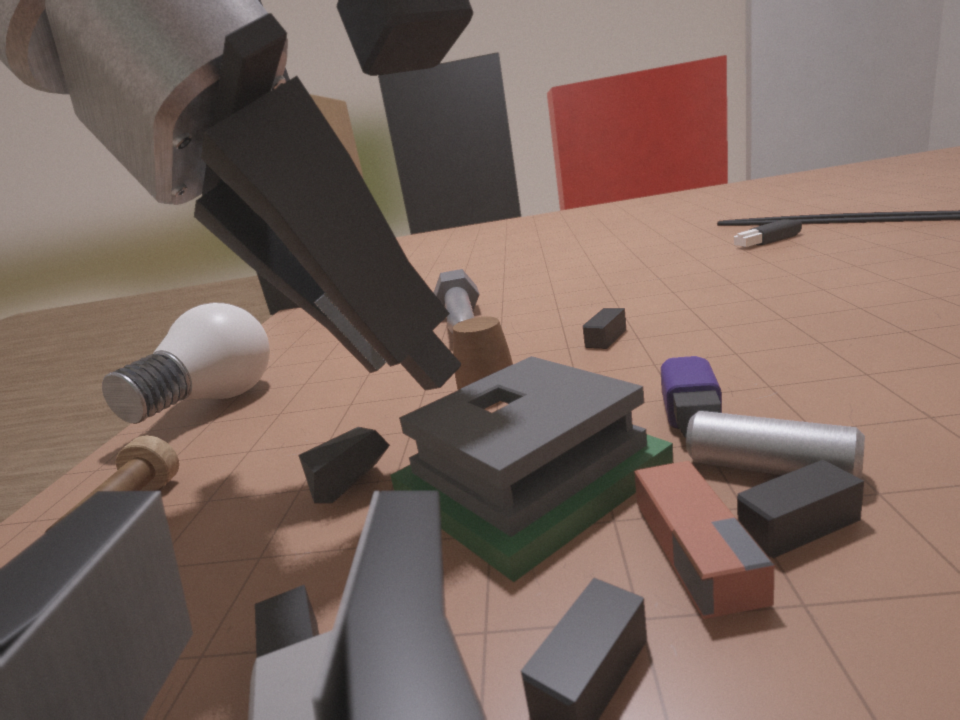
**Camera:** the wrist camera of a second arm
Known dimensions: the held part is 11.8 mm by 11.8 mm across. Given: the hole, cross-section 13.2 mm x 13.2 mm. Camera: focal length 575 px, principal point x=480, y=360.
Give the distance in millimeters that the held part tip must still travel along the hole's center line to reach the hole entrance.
3.7 mm

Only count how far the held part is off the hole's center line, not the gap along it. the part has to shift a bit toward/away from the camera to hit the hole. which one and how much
toward, 14.6 mm

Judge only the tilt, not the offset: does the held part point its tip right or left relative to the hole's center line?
Right

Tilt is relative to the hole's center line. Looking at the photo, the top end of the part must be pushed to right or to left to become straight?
right

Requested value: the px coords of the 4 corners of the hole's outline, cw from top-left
x=466, y=400, x=497, y=385, x=524, y=394, x=492, y=411

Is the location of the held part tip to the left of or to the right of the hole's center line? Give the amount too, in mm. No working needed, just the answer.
15.2 mm left

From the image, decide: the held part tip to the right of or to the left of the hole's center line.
Left

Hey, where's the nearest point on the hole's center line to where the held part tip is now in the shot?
x=493, y=387

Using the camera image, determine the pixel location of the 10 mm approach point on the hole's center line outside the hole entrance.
x=490, y=368

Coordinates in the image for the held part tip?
x=444, y=378

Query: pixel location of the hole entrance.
x=495, y=397

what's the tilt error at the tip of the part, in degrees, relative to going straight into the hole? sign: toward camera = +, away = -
+5°

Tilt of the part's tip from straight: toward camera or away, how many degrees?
Toward, 5°

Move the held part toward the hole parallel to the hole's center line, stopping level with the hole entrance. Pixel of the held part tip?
x=446, y=388

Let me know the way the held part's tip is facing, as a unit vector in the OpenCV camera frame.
[0.63, 0.74, 0.24]
